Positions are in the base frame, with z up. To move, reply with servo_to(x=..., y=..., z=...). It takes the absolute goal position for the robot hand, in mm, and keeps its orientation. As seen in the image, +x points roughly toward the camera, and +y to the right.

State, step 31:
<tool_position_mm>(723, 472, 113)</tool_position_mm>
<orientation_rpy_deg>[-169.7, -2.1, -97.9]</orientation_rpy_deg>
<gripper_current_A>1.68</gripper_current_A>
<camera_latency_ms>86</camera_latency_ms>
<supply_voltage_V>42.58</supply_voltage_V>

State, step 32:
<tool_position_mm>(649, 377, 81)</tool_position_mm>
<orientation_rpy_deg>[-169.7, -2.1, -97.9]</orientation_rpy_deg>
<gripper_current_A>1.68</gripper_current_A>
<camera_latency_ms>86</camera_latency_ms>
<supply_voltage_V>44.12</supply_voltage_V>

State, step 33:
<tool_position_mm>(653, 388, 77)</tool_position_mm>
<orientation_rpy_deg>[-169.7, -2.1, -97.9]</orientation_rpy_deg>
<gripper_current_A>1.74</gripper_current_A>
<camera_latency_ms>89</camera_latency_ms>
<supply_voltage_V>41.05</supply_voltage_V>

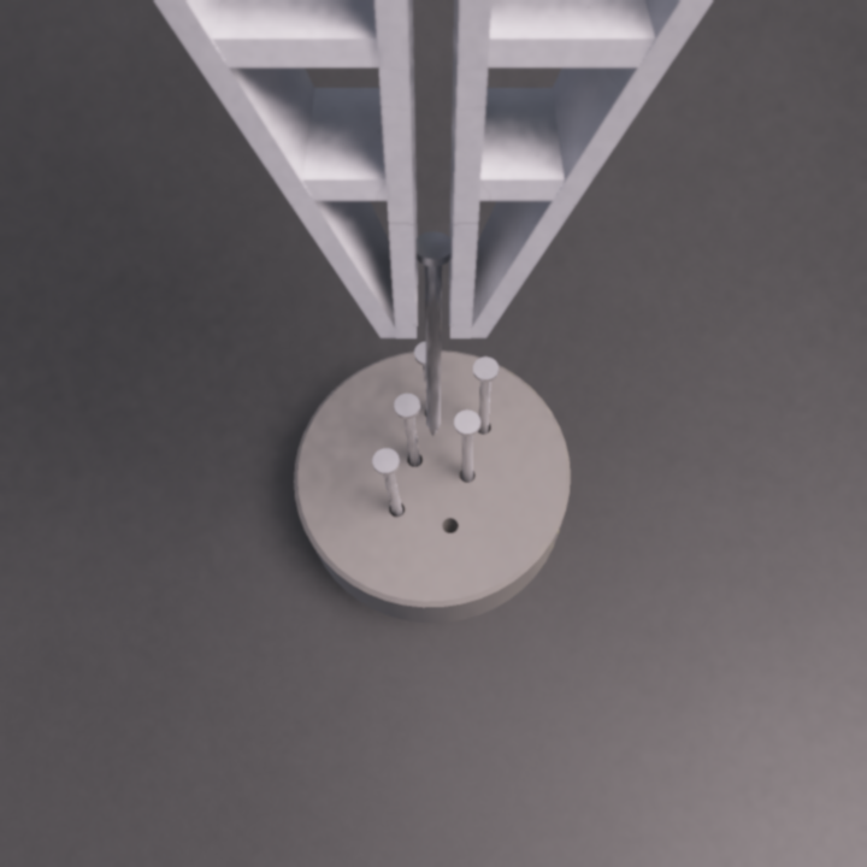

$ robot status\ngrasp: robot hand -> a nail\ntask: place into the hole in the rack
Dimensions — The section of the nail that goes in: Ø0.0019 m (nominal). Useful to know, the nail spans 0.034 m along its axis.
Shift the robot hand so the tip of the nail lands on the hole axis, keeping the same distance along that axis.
servo_to(x=653, y=390, z=77)

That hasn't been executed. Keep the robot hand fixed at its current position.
servo_to(x=653, y=388, z=77)

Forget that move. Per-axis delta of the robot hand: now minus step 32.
(4, 11, -4)
